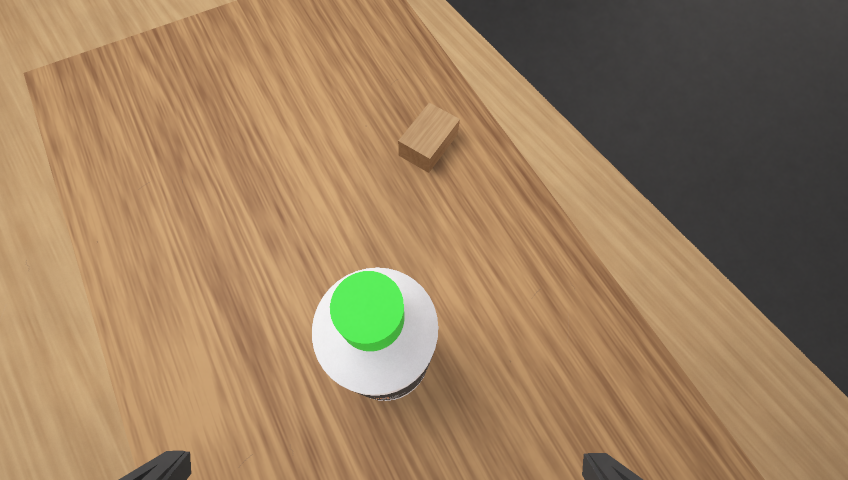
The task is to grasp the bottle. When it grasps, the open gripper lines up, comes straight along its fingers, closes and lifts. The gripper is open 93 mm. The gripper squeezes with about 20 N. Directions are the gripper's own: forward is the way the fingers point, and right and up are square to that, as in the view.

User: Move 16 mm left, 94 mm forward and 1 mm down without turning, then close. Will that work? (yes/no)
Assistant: yes

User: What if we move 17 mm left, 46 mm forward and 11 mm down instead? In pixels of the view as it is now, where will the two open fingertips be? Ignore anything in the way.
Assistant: [210, 405] and [479, 407]
